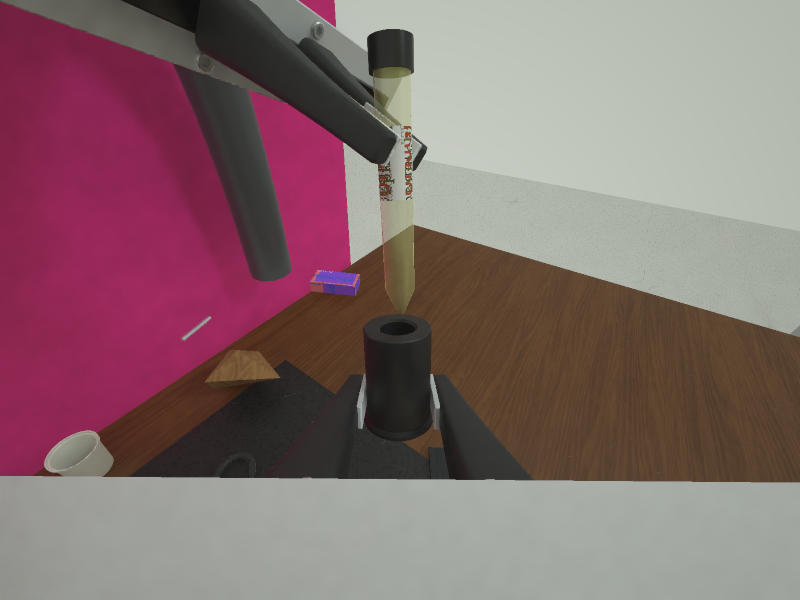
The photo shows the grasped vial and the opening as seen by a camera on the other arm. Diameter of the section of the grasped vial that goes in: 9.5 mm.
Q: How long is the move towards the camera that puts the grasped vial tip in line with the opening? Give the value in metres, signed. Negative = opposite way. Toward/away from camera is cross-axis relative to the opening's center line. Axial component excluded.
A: 0.0020
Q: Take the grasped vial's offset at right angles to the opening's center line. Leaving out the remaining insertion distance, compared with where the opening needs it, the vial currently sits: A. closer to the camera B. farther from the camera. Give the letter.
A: B
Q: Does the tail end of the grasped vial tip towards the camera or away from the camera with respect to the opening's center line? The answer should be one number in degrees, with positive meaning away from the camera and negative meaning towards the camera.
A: -3.2
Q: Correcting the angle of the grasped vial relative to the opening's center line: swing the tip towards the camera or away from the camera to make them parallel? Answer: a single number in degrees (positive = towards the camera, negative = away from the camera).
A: 3.2
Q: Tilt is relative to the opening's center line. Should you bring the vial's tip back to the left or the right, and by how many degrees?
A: The left, 1.5°
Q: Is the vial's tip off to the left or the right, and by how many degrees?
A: The right, 1.5°
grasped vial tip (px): [400, 312]
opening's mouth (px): [397, 326]
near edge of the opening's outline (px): [397, 334]
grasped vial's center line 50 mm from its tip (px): [394, 145]
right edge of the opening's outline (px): [414, 326]
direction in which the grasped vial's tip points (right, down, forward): [0.04, 0.92, 0.39]
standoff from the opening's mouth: 0.0043 m
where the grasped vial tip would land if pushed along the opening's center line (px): [401, 324]
